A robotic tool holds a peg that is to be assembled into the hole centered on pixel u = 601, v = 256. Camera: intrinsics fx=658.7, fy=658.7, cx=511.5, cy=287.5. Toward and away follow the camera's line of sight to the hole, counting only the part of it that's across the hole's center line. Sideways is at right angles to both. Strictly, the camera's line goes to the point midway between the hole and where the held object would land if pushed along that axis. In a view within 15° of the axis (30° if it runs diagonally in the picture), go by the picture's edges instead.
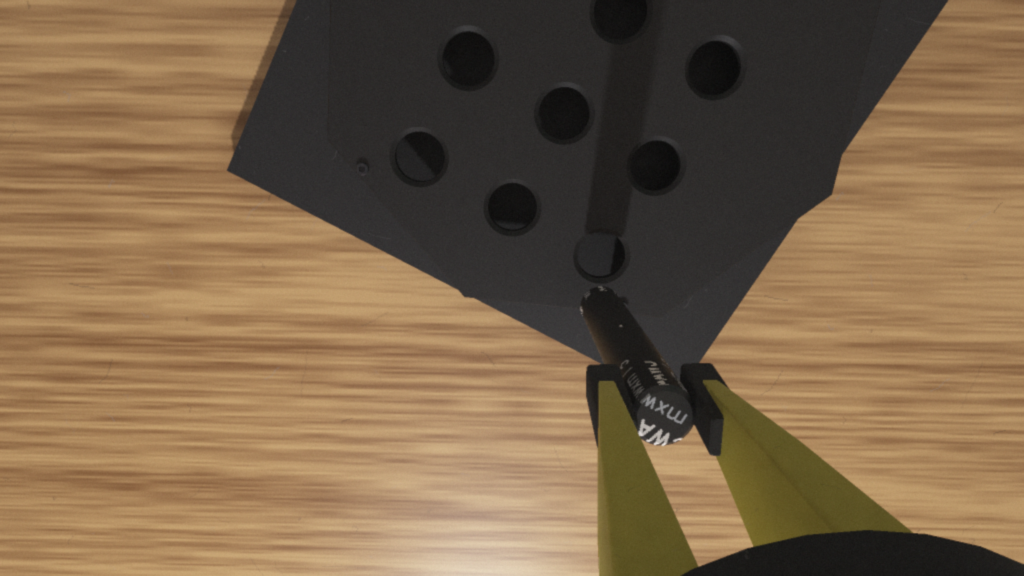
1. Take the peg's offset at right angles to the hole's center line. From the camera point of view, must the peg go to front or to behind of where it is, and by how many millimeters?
To front, 12 mm

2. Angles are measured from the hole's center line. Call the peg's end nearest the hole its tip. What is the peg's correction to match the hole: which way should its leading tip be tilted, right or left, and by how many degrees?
Right, 3 degrees

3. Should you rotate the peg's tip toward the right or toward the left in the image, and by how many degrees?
Toward the right, 3°

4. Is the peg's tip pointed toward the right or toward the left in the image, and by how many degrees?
Toward the left, 3°

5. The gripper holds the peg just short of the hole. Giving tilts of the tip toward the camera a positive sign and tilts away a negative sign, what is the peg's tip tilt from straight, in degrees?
-3°

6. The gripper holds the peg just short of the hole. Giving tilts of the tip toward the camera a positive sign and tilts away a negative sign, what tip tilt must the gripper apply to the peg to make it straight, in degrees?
+3°

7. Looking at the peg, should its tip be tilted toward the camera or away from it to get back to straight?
toward

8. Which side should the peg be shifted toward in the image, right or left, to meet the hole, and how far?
Right, 7 mm

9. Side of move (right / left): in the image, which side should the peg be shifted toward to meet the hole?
Right
